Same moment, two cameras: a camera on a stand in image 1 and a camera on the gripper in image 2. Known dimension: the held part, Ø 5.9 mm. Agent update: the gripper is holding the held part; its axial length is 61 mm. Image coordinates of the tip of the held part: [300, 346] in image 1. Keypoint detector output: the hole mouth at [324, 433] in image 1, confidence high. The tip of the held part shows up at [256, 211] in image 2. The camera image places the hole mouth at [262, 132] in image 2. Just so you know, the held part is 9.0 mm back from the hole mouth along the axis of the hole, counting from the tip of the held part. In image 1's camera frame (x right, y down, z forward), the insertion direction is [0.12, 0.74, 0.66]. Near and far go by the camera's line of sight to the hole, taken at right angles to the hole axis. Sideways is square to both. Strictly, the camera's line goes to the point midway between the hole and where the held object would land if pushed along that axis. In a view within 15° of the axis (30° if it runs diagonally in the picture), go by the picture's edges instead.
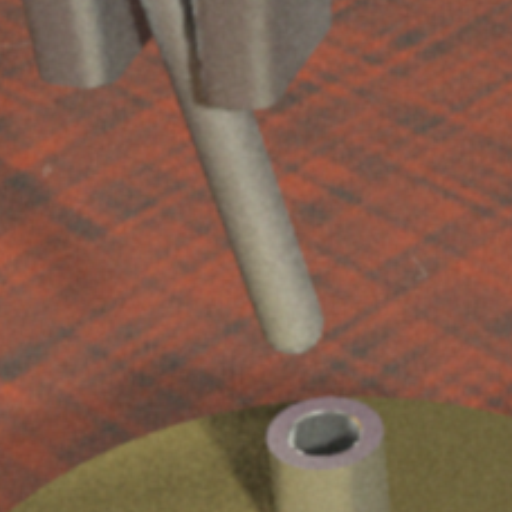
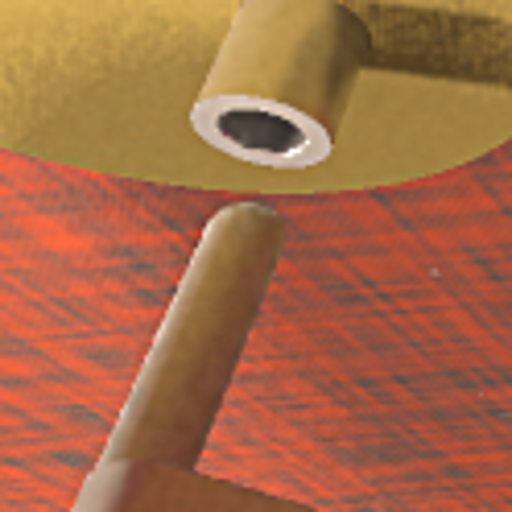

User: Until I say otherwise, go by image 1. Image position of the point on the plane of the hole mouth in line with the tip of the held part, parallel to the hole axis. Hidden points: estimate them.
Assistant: [308, 421]

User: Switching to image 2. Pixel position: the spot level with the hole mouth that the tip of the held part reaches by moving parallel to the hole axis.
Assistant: [289, 131]

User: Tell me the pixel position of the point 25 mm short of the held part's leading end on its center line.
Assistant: [155, 447]

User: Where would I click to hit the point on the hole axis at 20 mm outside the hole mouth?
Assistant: [182, 321]

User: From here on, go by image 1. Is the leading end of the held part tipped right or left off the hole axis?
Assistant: Right

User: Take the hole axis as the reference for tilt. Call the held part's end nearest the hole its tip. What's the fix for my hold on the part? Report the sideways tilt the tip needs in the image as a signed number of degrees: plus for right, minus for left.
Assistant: -11°

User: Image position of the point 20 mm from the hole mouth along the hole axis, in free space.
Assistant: [307, 259]

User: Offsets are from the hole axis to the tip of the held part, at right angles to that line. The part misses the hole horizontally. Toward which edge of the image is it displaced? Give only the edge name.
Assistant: left

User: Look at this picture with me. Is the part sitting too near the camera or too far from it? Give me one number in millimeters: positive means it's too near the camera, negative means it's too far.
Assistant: -2.0 mm

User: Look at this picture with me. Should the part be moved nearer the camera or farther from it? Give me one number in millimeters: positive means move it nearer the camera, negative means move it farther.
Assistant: +2.0 mm

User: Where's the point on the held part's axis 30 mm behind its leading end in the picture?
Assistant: [206, 80]

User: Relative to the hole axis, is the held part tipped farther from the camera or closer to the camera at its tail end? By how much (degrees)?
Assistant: 0 degrees
